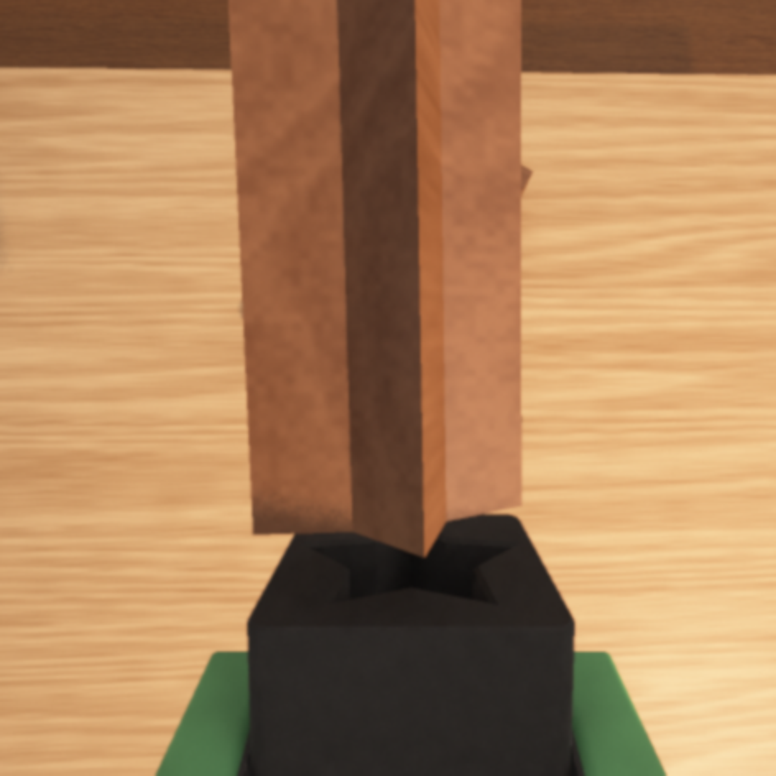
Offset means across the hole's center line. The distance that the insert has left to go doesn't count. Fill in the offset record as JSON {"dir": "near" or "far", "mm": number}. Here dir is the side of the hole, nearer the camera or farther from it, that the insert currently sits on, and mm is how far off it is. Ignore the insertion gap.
{"dir": "near", "mm": 11.9}
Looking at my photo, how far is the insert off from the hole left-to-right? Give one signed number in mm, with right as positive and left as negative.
-3.1 mm
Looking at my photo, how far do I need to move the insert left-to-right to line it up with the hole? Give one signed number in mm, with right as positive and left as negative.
+3.1 mm
